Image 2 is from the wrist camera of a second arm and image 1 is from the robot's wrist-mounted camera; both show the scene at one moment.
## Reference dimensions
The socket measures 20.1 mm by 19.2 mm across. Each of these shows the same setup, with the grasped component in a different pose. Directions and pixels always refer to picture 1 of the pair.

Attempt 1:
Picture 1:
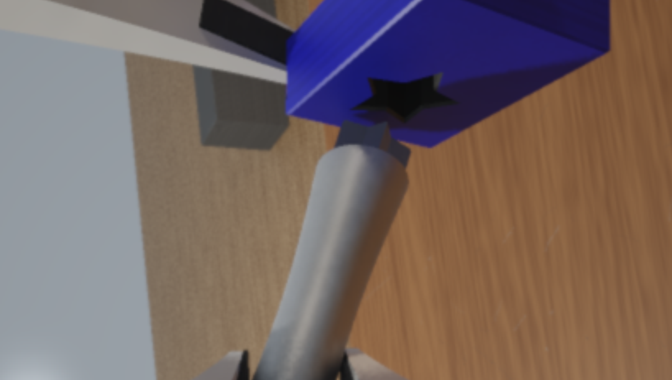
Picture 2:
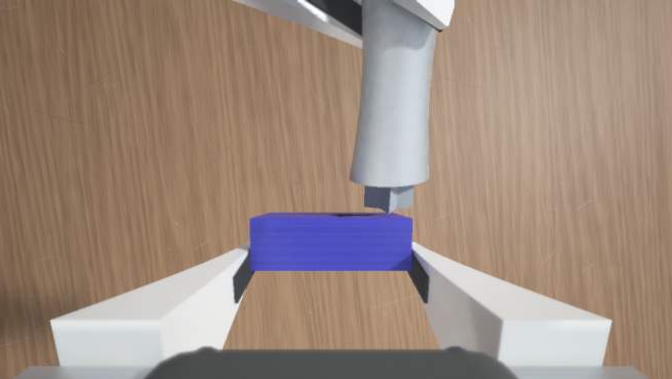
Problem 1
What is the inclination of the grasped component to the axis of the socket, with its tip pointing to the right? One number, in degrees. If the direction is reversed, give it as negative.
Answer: 16.0
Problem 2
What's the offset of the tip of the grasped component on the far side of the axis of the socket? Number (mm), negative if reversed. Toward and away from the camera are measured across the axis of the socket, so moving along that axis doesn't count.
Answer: 11
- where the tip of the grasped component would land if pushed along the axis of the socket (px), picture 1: (374, 124)

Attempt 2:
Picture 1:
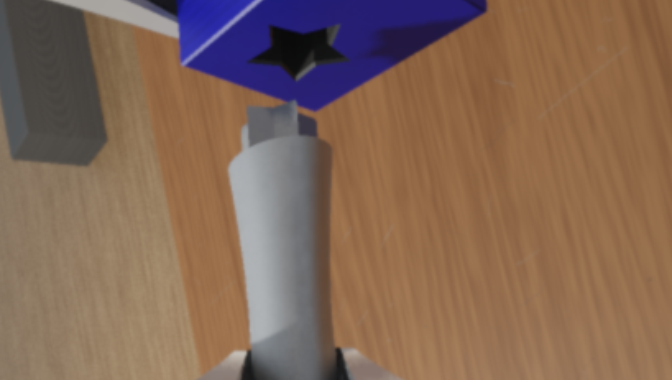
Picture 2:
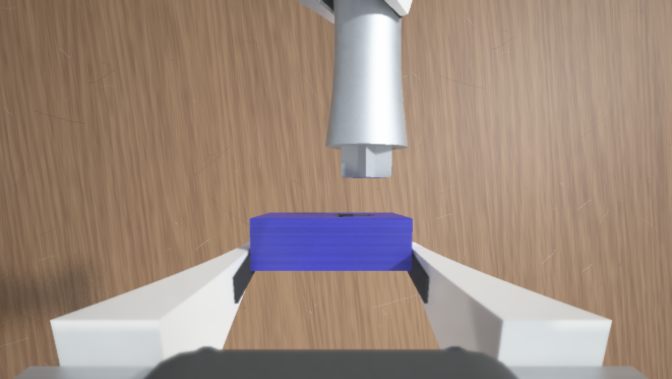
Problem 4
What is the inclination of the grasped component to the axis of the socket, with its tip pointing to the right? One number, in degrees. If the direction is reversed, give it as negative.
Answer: 0.0
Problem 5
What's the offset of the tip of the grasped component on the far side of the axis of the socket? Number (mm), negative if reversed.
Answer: 2
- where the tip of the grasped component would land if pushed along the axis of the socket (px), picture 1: (272, 59)

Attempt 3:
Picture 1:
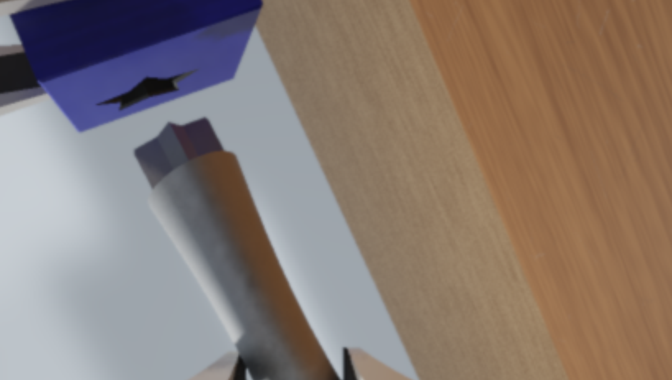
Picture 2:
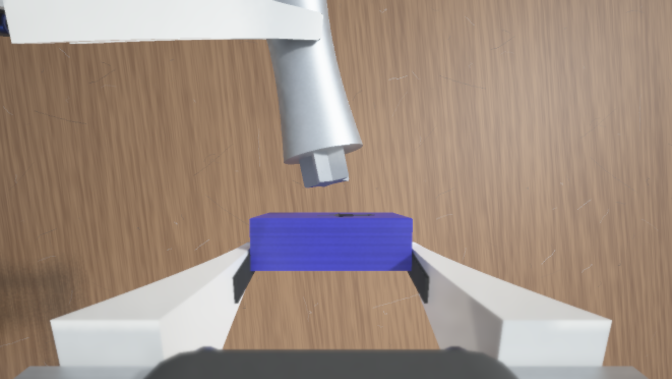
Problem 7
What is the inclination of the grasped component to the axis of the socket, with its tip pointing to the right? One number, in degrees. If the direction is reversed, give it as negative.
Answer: -6.2
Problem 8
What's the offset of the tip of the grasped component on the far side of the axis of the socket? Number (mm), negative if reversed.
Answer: -7
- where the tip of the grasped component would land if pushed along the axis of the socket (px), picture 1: (148, 82)

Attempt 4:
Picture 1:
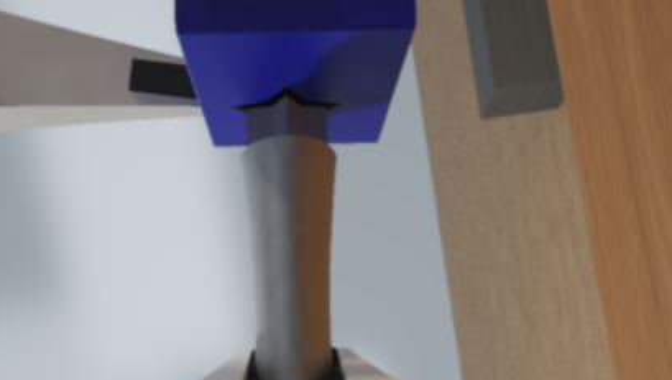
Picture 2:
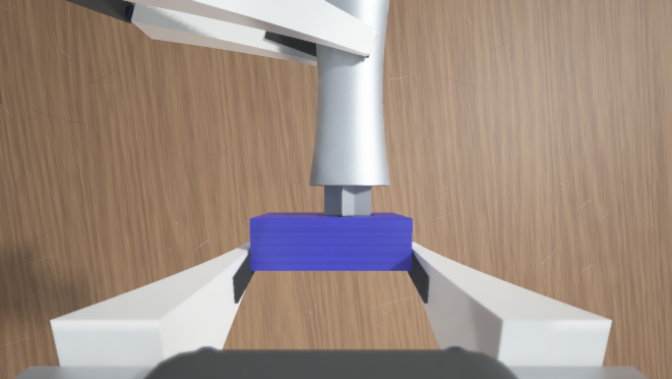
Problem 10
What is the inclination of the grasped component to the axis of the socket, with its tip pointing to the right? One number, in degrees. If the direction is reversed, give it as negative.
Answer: 0.0
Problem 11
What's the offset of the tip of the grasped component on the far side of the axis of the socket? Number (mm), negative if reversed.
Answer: 0
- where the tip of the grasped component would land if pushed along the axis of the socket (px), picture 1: (286, 112)

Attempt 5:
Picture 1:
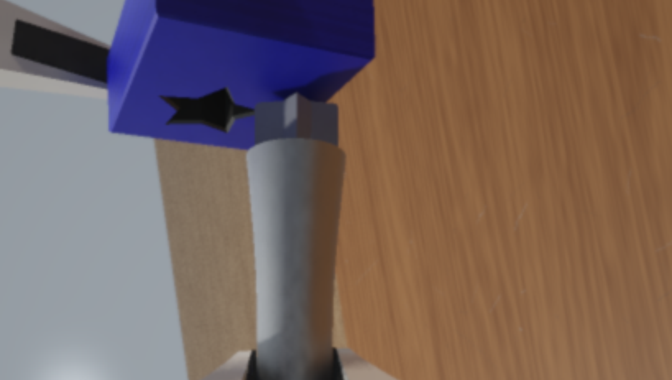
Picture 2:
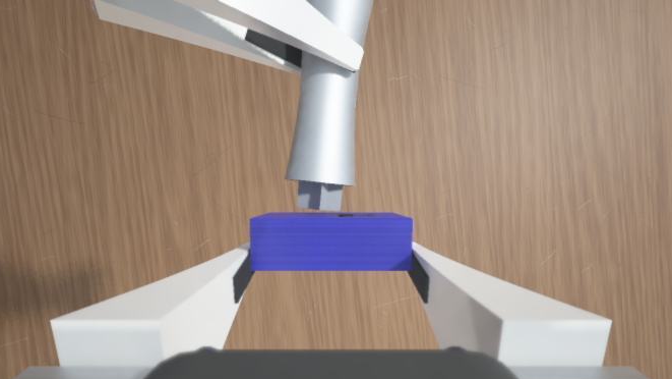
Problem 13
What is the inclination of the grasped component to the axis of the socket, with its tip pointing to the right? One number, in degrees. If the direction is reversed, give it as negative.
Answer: 1.8
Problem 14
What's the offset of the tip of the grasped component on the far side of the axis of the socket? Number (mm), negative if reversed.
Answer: -5
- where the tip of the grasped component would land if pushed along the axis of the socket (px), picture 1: (296, 100)
